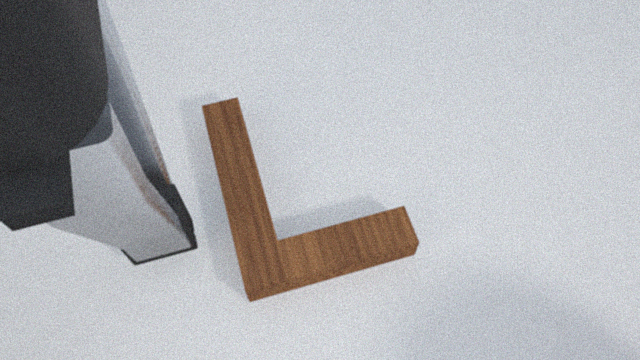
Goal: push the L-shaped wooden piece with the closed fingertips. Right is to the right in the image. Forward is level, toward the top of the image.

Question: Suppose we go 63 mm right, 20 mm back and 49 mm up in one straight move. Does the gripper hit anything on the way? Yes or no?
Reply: No
